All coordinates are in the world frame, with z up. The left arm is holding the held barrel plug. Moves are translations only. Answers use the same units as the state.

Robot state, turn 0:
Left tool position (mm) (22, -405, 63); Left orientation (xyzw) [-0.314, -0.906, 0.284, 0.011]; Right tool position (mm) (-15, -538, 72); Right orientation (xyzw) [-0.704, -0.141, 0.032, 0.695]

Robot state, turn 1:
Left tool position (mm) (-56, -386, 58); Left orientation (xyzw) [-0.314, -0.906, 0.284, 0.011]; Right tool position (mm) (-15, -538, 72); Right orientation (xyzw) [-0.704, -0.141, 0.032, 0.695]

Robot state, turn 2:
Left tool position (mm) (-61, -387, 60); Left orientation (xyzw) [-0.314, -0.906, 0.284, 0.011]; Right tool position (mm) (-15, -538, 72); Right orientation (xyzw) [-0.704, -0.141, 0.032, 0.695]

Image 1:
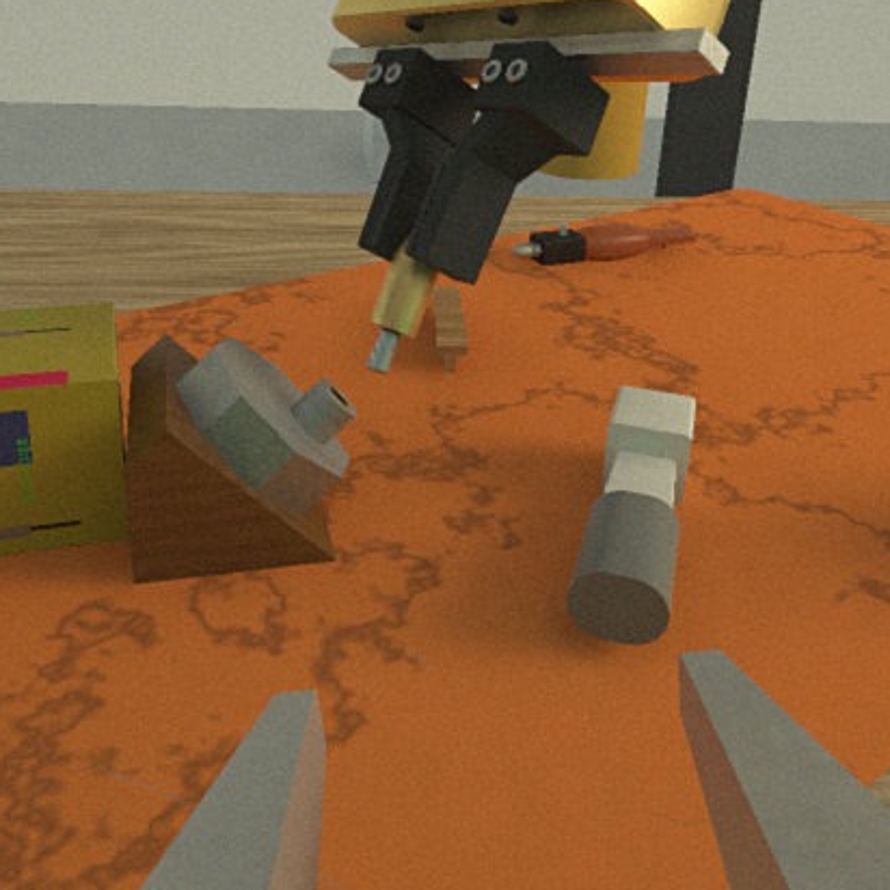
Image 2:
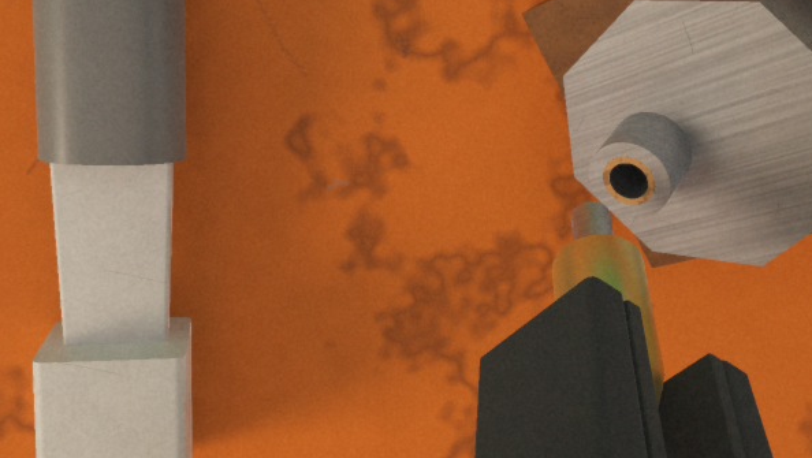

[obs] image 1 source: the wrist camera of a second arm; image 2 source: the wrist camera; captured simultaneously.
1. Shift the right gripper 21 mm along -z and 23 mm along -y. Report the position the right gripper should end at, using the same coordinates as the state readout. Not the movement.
(-15, -561, 51)
